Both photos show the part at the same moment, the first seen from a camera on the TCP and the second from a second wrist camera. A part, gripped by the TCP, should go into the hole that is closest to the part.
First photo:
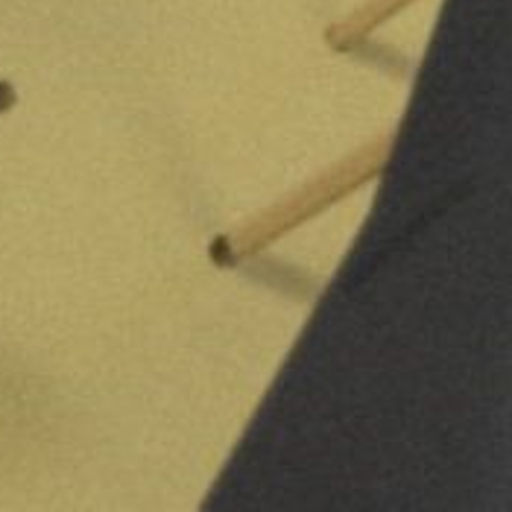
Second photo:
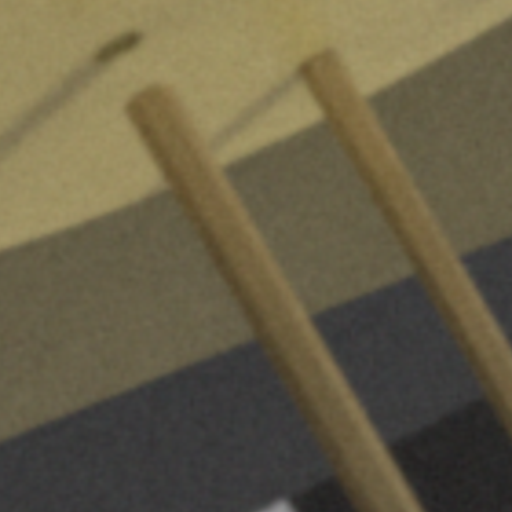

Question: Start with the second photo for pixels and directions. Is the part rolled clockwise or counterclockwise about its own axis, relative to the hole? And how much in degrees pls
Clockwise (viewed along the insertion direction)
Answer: Clockwise, 1.9°

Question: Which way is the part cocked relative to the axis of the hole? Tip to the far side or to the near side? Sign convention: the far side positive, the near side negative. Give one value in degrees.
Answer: 0.0
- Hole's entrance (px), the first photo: (225, 251)
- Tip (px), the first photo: (240, 241)
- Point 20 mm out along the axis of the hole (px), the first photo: (326, 187)
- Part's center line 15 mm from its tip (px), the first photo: (316, 193)
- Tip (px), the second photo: (146, 94)
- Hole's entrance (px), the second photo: (118, 47)
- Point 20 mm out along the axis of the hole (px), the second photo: (278, 322)
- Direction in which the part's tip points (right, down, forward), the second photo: [-0.51, -0.86, 0.01]
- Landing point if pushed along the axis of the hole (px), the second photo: (118, 46)
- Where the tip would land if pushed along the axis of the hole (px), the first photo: (224, 252)
